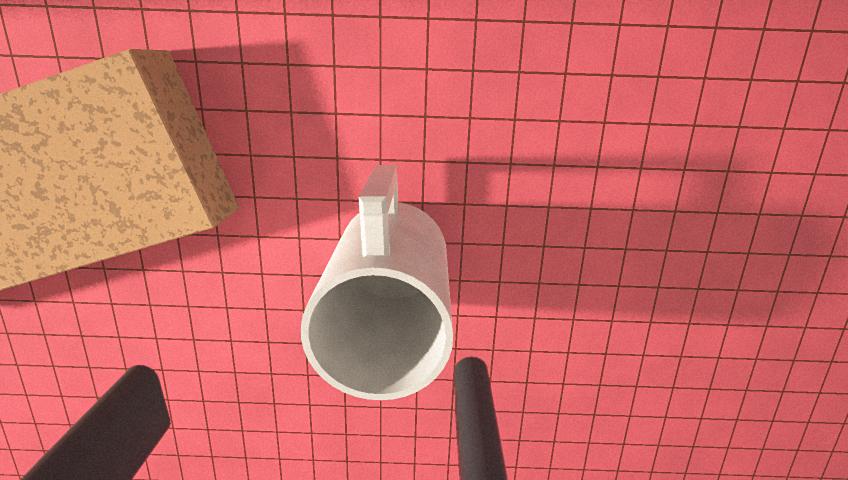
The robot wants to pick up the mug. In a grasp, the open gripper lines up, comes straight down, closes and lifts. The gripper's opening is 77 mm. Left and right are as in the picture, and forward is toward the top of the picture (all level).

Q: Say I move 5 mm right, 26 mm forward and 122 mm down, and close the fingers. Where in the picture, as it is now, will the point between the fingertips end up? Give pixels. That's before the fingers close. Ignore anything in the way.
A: (374, 186)

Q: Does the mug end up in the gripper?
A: Yes

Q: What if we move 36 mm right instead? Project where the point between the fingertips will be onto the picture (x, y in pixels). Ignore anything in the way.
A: (444, 396)

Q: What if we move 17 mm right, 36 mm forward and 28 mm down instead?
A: (380, 230)

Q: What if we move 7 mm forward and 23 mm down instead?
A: (324, 328)

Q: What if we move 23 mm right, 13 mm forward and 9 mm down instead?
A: (398, 333)
